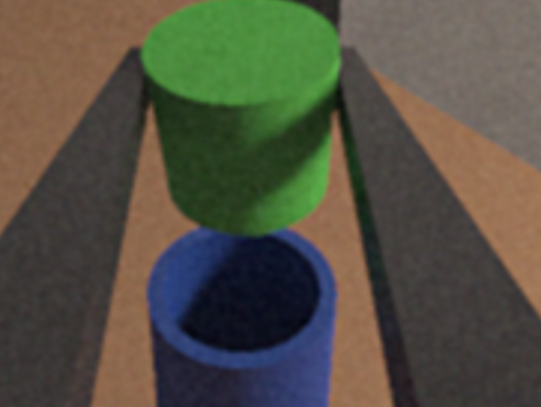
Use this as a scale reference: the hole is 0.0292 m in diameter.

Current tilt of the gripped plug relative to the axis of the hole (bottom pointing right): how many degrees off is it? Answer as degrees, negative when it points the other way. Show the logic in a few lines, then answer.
Bottom at (247, 179)
20 mm back along its center line: (242, 82)
If it were straight, that would be at (247, 85)
The difference has a component of 4.8 px left
At about 6.34 px/mm, that's 4.8 / 6.34 = 0.8 mm
Its tail end leans asin(0.8 / 20) = 2° that way, so its bottom points right
Final answer: 2
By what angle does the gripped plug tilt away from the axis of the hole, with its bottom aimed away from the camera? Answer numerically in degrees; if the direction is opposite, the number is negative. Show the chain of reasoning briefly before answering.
If it were straight, the gripped plug would be seen about 47° from end-on
It's seen about 49° from end-on
Its tail end leans 49 - 47 = 2° farther from the camera, so its bottom points closer to the camera
Final answer: -2
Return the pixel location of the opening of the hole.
(241, 287)
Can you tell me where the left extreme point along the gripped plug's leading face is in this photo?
(168, 181)
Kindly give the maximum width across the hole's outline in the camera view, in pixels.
157 px
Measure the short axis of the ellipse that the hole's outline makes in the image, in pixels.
122 px
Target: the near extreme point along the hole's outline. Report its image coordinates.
(241, 353)
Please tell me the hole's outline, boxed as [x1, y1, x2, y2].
[163, 230, 320, 353]
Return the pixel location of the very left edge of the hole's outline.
(163, 287)
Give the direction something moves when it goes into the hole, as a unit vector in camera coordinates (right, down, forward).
[0.00, 0.82, 0.57]
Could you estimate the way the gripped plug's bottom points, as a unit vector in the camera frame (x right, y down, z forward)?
[0.04, 0.84, 0.54]
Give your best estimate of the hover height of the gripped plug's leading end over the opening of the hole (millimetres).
26.9 mm
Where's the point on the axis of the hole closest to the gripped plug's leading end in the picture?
(241, 180)
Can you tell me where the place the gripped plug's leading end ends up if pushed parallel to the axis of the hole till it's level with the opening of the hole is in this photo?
(246, 286)
